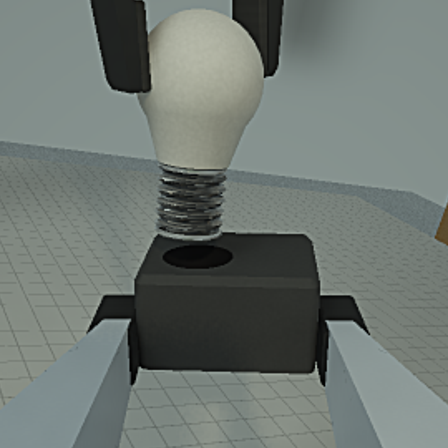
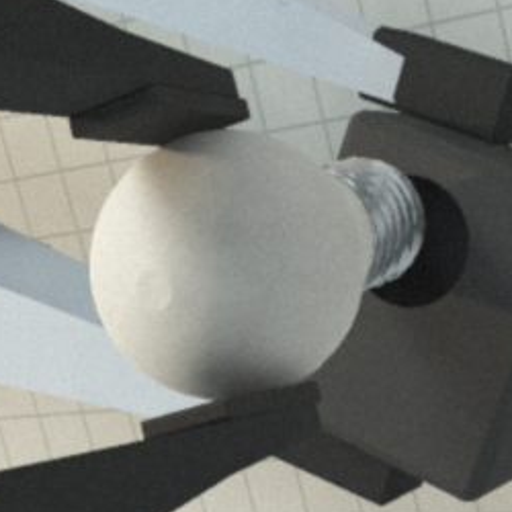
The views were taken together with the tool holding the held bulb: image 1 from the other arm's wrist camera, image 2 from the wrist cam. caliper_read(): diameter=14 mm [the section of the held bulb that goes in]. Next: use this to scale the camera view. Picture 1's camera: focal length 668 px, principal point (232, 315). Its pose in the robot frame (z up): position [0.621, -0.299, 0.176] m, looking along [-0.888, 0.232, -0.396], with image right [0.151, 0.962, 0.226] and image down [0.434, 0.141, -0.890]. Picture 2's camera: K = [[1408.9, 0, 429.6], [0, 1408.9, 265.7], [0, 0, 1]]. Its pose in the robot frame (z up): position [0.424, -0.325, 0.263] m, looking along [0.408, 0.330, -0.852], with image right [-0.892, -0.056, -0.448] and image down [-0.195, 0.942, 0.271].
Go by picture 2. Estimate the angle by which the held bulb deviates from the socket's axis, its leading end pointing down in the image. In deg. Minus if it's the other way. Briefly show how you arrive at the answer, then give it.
Leading end at (368, 220)
30 mm back along its center line: (224, 266)
If it were straight, that would be at (214, 230)
The difference has a component of 37.3 px down in the image
At about 11.37 px/mm, that's 37.3 / 11.37 = 3.3 mm
Its rear end leans asin(3.3 / 30) = 6° that way, so its leading end points up in the image
So: -6
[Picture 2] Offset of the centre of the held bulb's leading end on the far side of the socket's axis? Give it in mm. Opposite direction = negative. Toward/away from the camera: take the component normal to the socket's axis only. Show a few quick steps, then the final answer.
Picture 2: leading end at (368, 220), socket at (407, 241)
Picture 1: leading end at (187, 232), socket at (197, 256)
Let g be the gap along the axis, d the offset away from picture 2's camera, and s the offset downward in picture 2
s ≈ -2.7 mm
In picture 2 it looks 4.0 mm out along the axis: 0.43 g + 0.9 d + 0.02 s = 4.0
In picture 1 it looks 4.8 mm out along the axis: 0.94 g - 0.32 d + 0.12 s = 4.8
Solving: g = 6.0 mm, d = 1.6 mm
So: 1.6
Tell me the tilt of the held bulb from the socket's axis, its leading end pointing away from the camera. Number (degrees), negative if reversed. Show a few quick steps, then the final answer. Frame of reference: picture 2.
Leading end at (368, 220)
30 mm back along its center line: (224, 266)
If it were straight, that would be at (214, 230)
The difference has a component of 6.1 px towards the camera
At about 9.64 px/mm, that's 6.1 / 9.64 = 0.6 mm
Its rear end leans asin(0.6 / 30) = 1° that way, so its leading end points away from the camera
So: 1
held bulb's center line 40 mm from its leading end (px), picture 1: (204, 16)
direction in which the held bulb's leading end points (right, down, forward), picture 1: [-0.10, 0.93, 0.36]
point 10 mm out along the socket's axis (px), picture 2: (366, 245)
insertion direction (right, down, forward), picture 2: [0.41, -0.06, 0.91]
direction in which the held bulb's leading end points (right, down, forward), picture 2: [0.38, -0.17, 0.91]
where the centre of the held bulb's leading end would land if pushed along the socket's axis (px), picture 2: (392, 218)
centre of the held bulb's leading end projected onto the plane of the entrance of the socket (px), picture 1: (188, 260)
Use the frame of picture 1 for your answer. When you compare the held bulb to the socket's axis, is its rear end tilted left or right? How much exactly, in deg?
right, 5°
